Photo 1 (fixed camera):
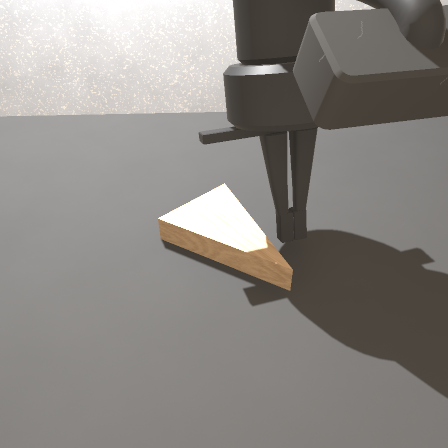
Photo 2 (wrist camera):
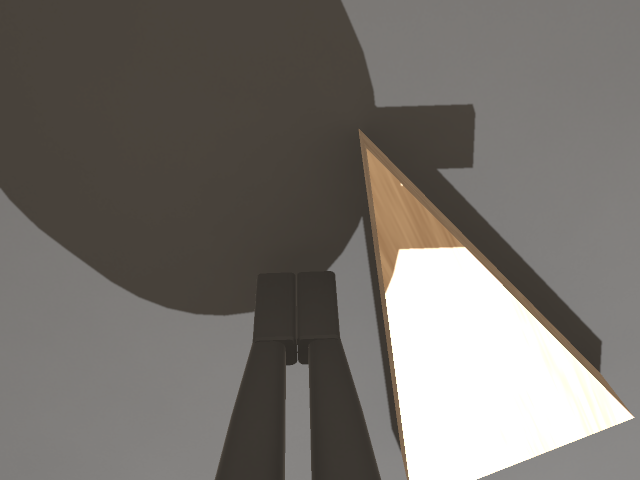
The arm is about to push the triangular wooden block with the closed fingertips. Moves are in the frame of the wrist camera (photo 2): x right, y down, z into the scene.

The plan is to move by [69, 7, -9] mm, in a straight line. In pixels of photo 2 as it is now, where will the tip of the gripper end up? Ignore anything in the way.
[604, 318]

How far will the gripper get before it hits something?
About 12 mm

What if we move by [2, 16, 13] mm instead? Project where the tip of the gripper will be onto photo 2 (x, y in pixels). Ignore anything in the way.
[306, 341]

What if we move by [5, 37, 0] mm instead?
[317, 439]

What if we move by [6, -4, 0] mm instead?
[320, 269]
